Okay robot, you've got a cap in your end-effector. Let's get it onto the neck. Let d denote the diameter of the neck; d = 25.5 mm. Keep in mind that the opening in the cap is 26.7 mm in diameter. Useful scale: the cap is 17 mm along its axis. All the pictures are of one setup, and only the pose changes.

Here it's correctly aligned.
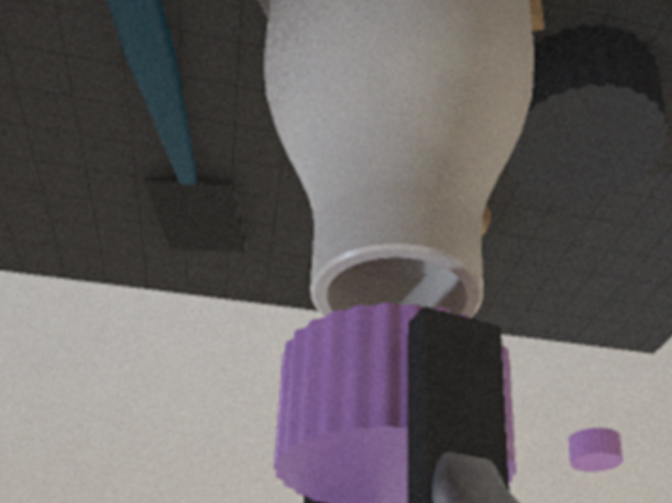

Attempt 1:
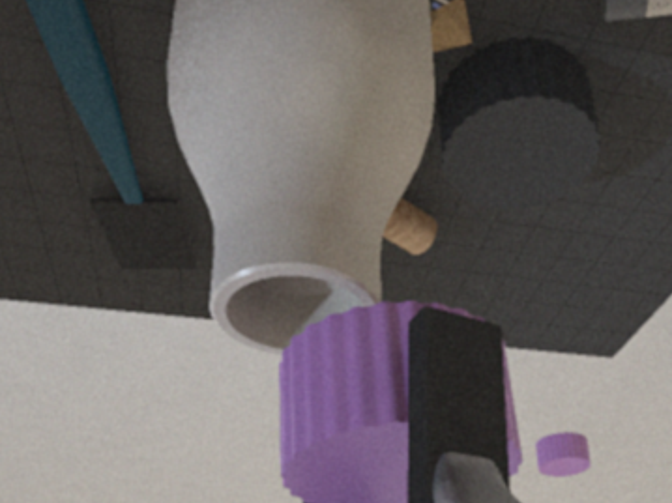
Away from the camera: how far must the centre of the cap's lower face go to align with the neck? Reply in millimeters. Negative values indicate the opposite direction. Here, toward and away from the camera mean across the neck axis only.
3.3

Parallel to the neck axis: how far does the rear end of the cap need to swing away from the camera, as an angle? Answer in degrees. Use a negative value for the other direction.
1

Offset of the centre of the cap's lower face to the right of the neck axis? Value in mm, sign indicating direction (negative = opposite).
14.2
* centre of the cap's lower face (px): [393, 365]
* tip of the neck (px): [296, 316]
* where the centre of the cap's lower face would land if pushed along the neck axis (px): [391, 305]
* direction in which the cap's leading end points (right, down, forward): [-0.09, -0.89, 0.44]
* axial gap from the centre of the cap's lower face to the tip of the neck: 10.2 mm

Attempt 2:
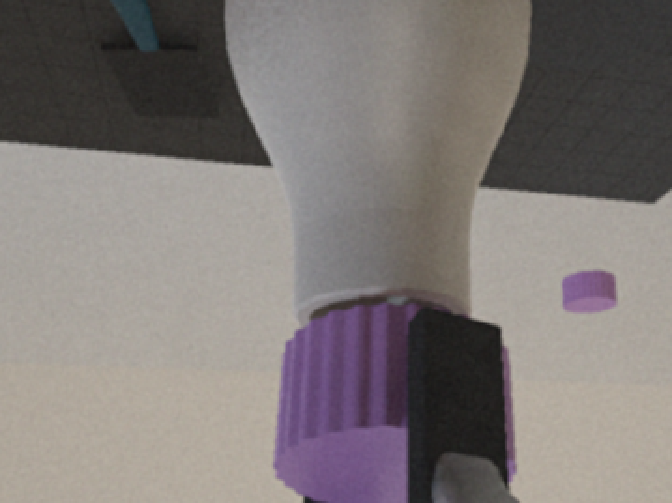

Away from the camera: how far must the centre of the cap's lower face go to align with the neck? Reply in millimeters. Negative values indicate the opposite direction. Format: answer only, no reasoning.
-0.9

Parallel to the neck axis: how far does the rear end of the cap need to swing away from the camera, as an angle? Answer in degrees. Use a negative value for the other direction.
15

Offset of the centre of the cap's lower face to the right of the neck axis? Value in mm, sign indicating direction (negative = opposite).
1.9
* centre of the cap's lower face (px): [396, 364]
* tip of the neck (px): [382, 319]
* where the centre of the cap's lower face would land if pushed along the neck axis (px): [395, 321]
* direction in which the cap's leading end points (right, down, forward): [0.00, -0.91, 0.42]
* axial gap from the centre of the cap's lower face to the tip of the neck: 6.4 mm

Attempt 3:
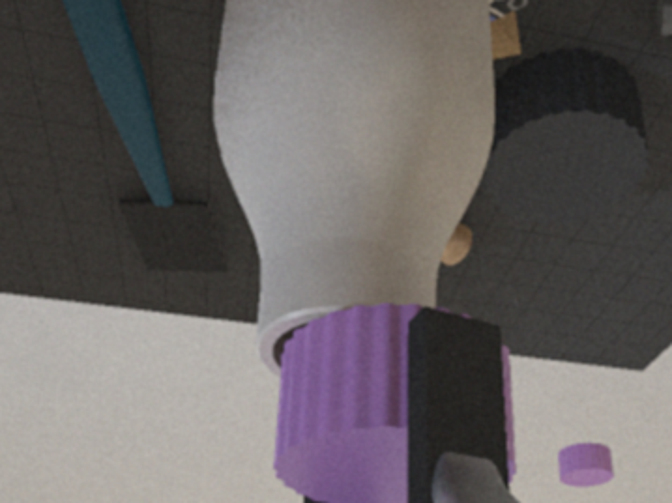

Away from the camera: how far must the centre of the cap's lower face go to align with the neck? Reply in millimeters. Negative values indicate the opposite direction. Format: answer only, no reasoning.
-0.4

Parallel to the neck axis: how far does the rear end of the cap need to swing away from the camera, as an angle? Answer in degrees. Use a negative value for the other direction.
0

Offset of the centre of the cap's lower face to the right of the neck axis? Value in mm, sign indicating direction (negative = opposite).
7.1
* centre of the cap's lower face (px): [396, 364]
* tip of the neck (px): [346, 357]
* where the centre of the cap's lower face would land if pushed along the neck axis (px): [396, 360]
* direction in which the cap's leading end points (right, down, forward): [0.00, -0.91, 0.42]
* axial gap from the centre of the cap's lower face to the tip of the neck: 0.7 mm

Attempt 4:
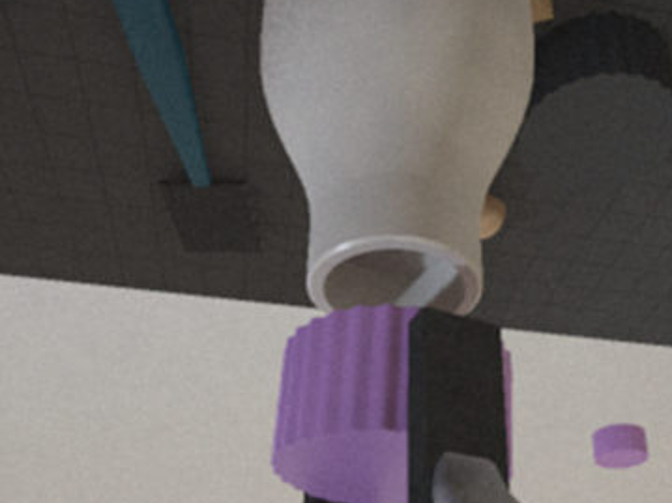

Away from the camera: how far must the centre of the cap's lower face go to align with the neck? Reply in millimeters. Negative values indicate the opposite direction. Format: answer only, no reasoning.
-1.9

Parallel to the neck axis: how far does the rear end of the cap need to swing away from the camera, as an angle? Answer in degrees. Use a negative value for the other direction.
-1

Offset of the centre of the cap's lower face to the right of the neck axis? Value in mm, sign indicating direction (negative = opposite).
0.6
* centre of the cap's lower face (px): [398, 363]
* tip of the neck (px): [394, 292]
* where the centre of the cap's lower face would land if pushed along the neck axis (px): [398, 299]
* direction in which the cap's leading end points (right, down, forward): [0.04, -0.92, 0.39]
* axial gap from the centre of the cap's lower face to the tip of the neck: 10.8 mm

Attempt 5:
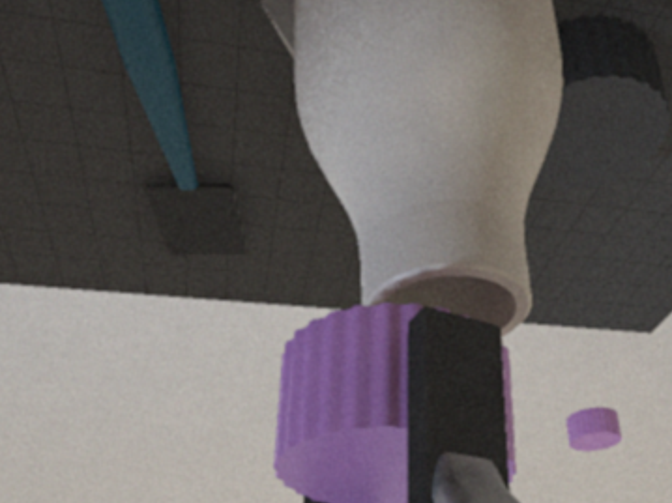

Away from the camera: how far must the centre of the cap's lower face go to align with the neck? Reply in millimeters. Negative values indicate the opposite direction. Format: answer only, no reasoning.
3.2

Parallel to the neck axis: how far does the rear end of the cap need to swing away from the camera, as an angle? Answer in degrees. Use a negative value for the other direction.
1

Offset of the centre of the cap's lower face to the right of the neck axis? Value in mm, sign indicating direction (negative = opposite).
-7.9
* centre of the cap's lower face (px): [396, 364]
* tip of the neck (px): [447, 313]
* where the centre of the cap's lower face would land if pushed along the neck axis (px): [393, 306]
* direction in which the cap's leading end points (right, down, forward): [0.00, -0.91, 0.42]
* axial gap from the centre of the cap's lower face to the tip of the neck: 9.6 mm

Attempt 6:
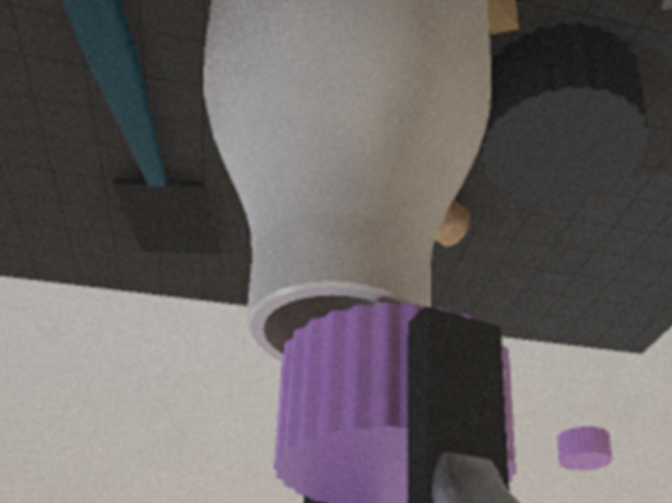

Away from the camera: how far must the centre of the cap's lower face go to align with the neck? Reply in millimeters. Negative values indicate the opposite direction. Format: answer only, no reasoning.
-3.5

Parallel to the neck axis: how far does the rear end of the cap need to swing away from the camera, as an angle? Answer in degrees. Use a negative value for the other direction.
1

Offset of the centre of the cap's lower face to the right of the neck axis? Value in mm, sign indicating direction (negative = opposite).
8.1
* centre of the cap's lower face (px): [396, 364]
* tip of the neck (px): [339, 335]
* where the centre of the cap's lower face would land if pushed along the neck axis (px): [396, 348]
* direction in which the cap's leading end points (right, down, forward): [0.00, -0.91, 0.42]
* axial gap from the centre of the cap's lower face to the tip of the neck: 2.5 mm

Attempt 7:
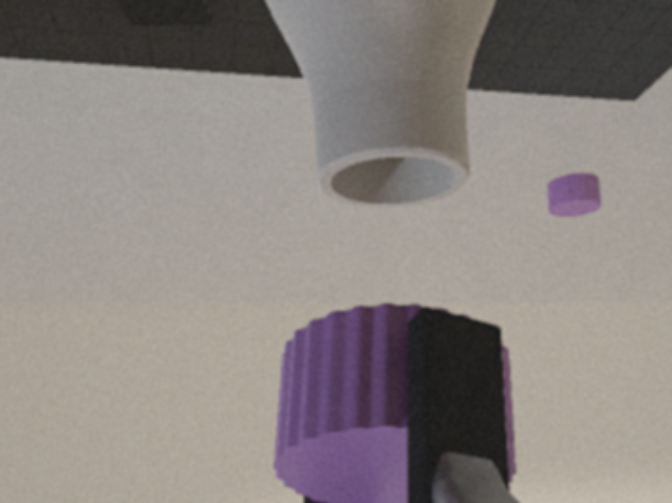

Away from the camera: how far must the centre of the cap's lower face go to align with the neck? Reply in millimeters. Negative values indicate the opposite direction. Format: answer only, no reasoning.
15.8

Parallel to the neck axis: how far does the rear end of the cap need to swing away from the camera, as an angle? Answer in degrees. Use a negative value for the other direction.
20

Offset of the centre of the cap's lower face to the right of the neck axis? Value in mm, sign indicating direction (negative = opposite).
-1.2
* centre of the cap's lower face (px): [396, 364]
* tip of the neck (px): [393, 182]
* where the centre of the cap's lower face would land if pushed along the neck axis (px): [383, 142]
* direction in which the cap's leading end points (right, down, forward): [0.00, -0.91, 0.42]
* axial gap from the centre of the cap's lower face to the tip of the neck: 32.7 mm
